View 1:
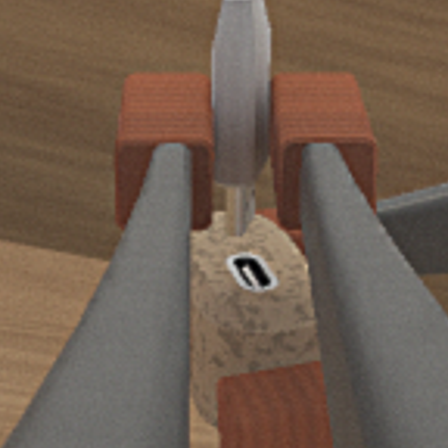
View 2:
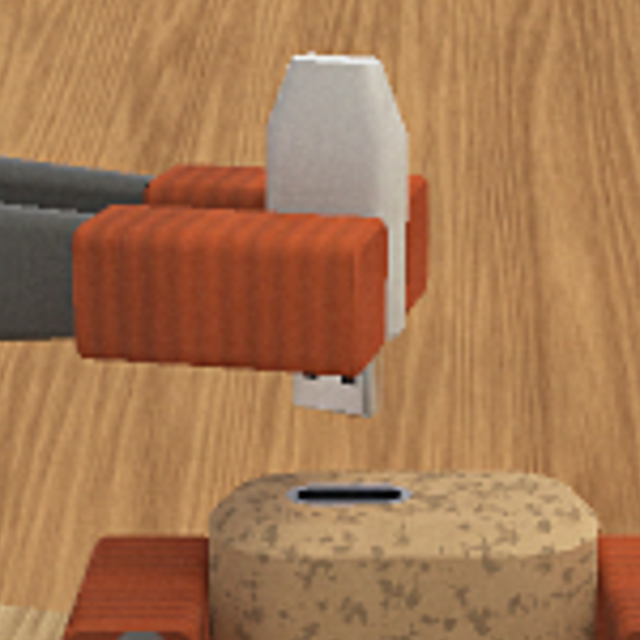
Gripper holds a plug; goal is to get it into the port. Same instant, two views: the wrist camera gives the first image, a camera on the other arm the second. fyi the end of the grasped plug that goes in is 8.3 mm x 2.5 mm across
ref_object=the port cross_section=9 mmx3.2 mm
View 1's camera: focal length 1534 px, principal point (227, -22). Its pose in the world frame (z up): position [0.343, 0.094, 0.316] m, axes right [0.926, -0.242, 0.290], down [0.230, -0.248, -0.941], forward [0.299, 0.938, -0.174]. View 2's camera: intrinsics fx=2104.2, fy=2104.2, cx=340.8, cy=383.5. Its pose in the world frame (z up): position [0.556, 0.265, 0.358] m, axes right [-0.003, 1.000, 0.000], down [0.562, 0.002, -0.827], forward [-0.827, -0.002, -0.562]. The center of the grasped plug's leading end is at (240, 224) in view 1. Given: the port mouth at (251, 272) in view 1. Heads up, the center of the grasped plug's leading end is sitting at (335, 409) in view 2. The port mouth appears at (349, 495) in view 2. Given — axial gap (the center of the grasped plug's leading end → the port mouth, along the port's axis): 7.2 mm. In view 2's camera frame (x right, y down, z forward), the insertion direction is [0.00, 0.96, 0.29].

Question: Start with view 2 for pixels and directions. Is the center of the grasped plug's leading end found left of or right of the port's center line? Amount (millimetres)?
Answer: Left, 1 mm
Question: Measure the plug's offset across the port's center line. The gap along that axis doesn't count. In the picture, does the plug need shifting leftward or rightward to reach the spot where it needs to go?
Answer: It needs shifting rightward.
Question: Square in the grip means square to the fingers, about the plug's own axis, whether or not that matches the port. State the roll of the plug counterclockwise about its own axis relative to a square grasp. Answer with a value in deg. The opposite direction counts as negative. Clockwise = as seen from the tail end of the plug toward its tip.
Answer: -14
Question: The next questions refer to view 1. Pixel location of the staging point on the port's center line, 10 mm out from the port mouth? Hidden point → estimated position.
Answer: (252, 198)
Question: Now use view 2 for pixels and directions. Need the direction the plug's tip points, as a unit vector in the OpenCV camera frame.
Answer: [0.00, 0.96, 0.29]
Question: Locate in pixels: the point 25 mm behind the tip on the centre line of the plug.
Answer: (335, 118)
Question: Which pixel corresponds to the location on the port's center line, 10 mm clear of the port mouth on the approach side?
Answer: (349, 383)
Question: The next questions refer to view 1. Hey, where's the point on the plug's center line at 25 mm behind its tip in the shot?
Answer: (241, 30)
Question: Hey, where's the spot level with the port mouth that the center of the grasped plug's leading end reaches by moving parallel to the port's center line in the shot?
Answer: (240, 277)
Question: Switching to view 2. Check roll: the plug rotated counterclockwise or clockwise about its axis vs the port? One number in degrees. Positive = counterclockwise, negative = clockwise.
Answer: -28
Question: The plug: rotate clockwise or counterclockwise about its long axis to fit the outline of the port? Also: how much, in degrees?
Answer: Counterclockwise, 28°
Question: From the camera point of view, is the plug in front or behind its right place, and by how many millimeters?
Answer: Behind, 2 mm
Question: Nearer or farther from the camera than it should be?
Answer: farther
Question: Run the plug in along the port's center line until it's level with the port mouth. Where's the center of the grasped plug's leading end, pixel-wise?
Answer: (335, 488)
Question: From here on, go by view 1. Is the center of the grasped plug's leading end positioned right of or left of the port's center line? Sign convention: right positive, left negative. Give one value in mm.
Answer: -1
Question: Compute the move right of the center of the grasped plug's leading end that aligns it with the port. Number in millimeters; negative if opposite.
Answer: 1
